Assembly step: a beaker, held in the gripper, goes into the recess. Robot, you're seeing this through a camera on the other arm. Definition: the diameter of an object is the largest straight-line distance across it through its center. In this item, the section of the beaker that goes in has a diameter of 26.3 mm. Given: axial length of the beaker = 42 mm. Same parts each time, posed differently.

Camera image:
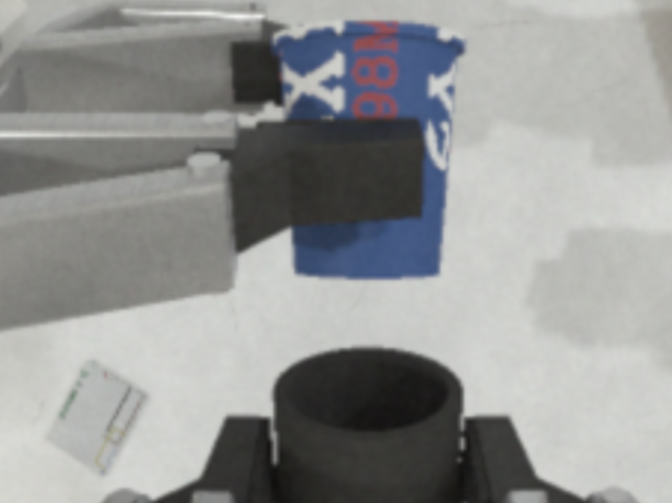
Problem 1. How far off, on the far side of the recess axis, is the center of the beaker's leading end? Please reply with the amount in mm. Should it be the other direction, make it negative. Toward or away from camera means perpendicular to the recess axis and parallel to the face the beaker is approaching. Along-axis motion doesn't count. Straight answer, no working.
5

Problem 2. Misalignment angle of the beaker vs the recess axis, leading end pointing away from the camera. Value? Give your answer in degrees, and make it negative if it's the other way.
-17
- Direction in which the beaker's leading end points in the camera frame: [-0.01, 1.00, -0.01]
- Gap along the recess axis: 21 mm

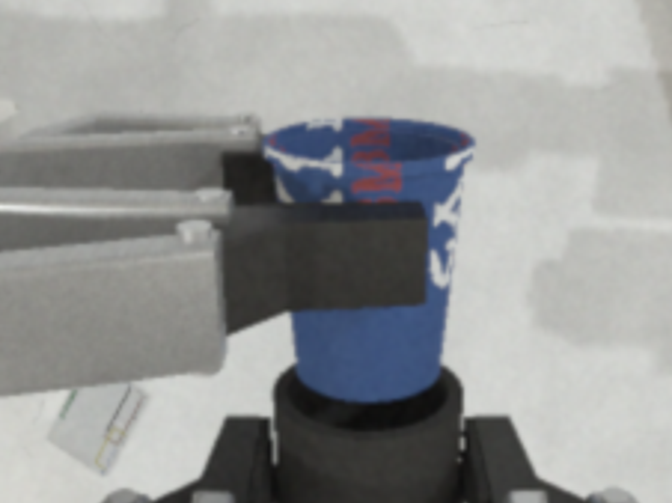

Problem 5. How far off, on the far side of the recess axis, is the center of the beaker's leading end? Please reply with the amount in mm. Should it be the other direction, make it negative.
0

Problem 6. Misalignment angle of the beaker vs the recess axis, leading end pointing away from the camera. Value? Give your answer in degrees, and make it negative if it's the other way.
0
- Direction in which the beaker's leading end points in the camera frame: [0.00, 0.96, 0.29]
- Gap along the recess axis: 5 mm

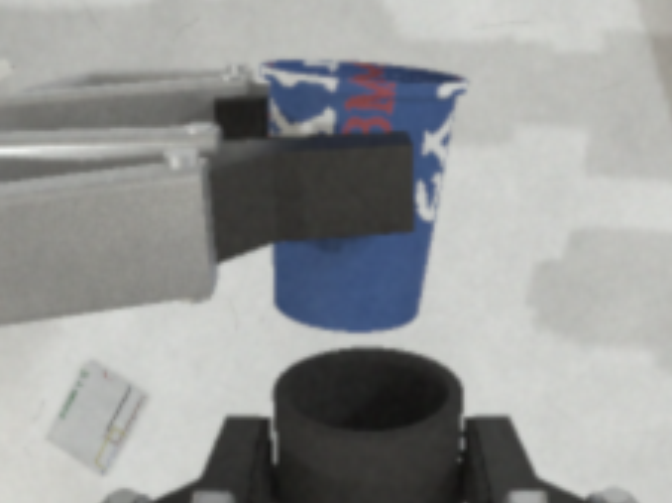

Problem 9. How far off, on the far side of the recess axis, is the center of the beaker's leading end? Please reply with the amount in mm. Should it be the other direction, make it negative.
3

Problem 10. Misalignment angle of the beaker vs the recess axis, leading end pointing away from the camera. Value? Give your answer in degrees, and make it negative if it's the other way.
-3
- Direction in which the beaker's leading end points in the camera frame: [-0.08, 0.97, 0.24]
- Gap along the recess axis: 16 mm

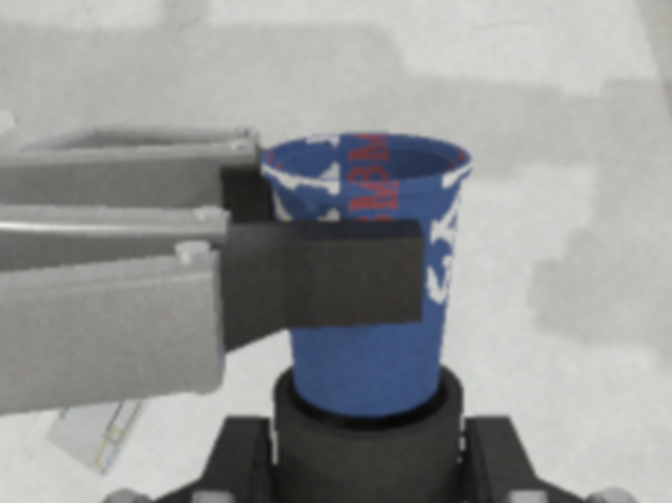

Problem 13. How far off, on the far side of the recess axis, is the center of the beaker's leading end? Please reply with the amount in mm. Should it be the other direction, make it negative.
0

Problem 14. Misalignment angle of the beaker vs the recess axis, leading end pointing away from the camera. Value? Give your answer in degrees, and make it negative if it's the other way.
0
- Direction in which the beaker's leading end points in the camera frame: [0.00, 0.96, 0.29]
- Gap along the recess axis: 2 mm

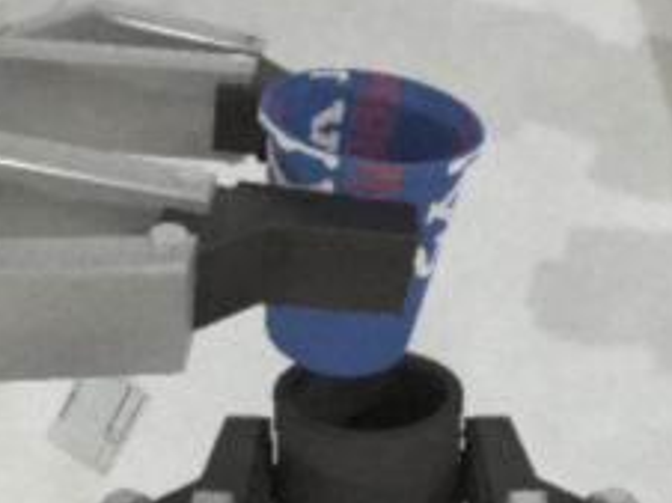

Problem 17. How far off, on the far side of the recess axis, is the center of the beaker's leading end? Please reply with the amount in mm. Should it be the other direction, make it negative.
0

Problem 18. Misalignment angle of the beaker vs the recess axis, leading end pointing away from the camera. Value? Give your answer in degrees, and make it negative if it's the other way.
13
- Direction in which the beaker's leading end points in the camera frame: [-0.14, 0.86, 0.49]
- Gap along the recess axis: 13 mm

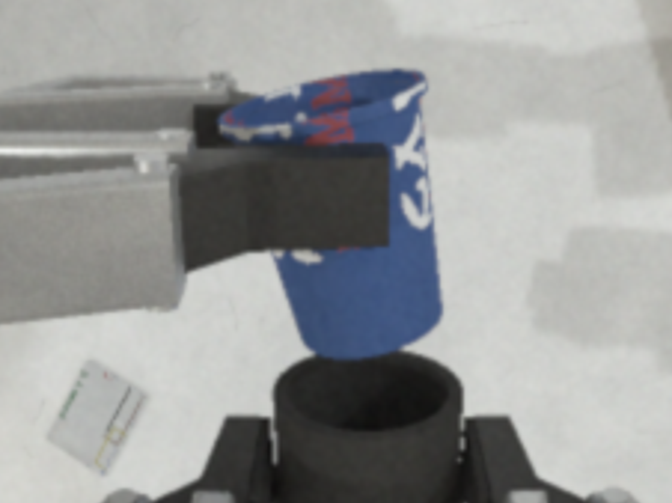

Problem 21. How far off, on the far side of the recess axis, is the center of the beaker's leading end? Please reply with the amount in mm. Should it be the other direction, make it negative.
2

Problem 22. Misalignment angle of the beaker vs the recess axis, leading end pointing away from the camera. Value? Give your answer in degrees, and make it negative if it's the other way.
1
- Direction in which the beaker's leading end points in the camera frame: [0.20, 0.93, 0.30]
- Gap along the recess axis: 13 mm
